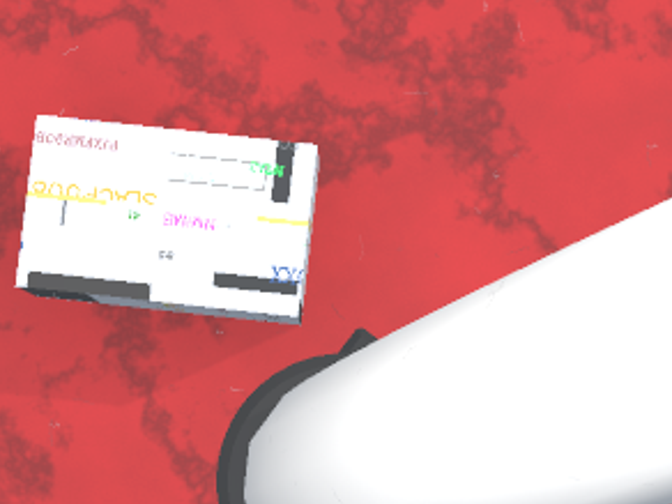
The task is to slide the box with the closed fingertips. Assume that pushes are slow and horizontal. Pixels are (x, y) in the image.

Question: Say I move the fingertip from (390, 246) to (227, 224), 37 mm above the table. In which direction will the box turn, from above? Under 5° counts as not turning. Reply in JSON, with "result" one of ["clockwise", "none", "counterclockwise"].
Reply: {"result": "none"}

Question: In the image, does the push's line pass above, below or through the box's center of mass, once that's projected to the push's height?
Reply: Through it

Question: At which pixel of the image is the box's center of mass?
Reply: (172, 222)

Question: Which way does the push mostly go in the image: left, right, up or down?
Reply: left
